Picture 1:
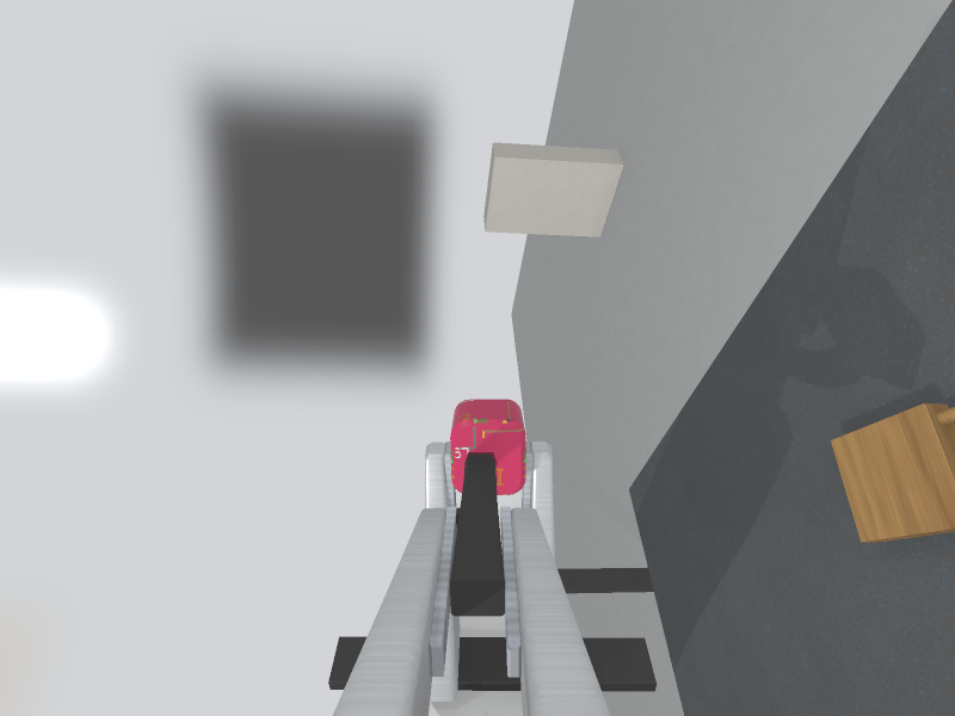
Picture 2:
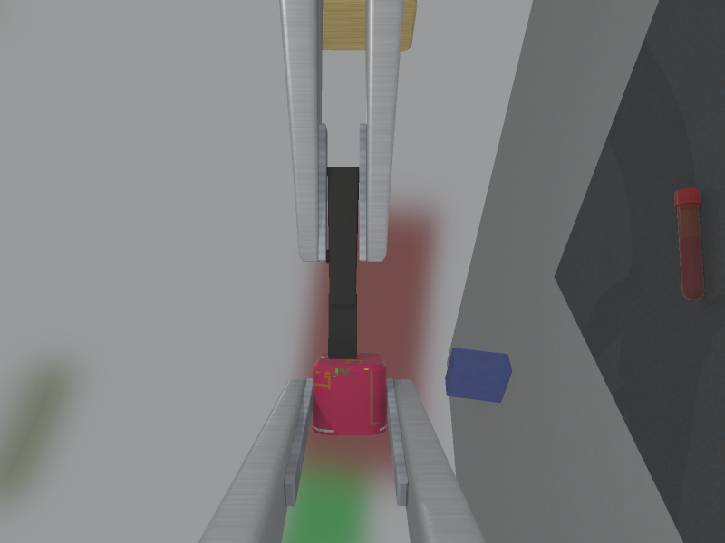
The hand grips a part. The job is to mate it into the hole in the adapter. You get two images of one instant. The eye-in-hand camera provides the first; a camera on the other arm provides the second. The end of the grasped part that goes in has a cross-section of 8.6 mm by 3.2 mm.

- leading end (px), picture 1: (480, 458)
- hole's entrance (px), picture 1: (480, 458)
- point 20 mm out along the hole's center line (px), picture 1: (480, 494)
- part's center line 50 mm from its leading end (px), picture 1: (478, 572)
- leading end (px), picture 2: (342, 357)
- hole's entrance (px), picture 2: (343, 358)
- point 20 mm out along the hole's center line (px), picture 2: (343, 292)
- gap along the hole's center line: 0.2 mm
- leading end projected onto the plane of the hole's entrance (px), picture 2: (342, 358)
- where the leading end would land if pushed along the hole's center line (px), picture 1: (480, 458)
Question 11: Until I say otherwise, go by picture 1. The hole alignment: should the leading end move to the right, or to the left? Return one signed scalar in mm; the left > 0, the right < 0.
-0.2
